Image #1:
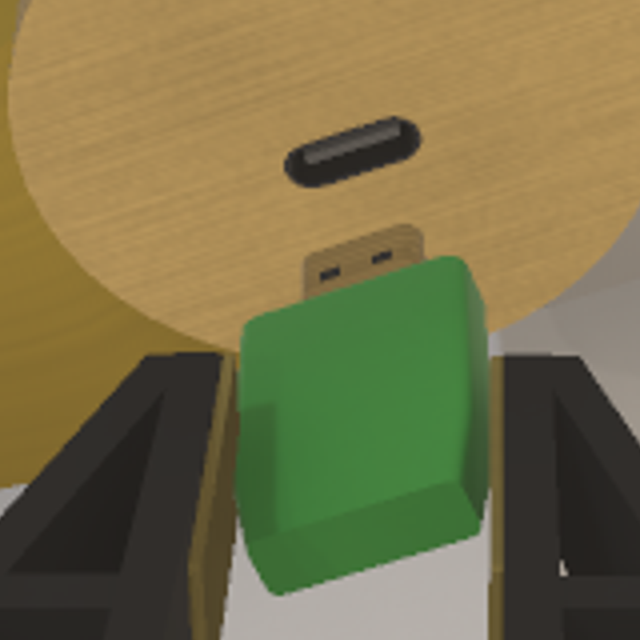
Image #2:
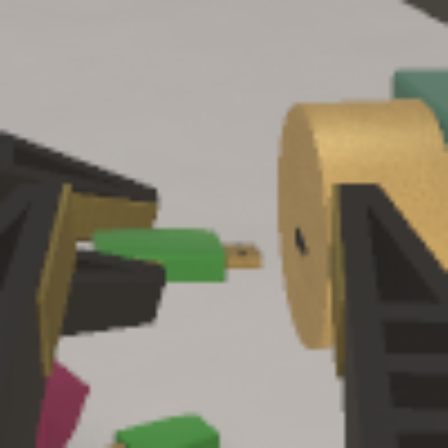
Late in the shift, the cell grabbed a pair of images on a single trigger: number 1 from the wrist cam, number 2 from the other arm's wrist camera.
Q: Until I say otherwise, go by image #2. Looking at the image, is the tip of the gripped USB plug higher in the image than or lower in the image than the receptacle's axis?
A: lower
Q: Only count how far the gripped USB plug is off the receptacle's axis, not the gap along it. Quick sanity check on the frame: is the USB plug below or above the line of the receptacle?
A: Below
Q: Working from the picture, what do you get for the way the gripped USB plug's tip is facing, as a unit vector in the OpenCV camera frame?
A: [0.97, 0.02, 0.22]
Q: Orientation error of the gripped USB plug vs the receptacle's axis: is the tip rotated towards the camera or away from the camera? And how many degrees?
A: away, 2 degrees
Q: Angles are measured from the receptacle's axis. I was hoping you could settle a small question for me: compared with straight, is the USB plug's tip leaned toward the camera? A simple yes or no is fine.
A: No
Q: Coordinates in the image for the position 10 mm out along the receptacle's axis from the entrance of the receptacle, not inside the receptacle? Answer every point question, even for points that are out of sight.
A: (244, 244)
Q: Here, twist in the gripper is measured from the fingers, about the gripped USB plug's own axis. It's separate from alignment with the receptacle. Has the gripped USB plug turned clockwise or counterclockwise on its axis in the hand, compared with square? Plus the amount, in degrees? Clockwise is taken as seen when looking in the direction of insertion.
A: counterclockwise, 20 degrees
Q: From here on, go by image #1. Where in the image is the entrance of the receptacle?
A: (352, 152)
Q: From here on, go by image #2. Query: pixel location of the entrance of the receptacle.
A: (300, 241)
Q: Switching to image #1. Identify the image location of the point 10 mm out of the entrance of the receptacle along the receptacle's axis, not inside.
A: (355, 247)
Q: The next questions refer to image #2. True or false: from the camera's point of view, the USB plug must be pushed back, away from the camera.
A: False
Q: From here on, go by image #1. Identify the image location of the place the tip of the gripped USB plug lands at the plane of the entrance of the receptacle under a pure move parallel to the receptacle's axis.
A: (360, 181)
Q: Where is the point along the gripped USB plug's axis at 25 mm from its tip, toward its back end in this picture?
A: (363, 496)
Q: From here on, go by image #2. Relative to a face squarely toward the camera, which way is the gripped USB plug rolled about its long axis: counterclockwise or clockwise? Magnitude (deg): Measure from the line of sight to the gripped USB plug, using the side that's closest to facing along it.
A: Unclear from this view: probably between 28 degrees clockwise and 16 degrees counterclockwise. I'd look again from closer, or from another side.
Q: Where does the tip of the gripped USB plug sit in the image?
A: (258, 256)
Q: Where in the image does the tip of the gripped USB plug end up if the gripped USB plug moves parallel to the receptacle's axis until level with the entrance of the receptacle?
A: (299, 253)
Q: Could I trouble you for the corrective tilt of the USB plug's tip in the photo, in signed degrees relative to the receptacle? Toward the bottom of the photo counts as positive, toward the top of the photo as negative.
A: -4°
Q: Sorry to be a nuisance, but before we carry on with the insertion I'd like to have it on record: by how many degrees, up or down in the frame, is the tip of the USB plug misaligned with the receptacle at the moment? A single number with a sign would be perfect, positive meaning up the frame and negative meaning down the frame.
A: -4°
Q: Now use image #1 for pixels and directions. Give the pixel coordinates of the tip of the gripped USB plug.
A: (363, 251)
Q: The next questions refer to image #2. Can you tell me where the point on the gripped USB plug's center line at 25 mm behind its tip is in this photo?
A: (117, 254)
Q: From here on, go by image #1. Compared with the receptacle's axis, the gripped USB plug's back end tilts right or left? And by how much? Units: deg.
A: left, 1 degree
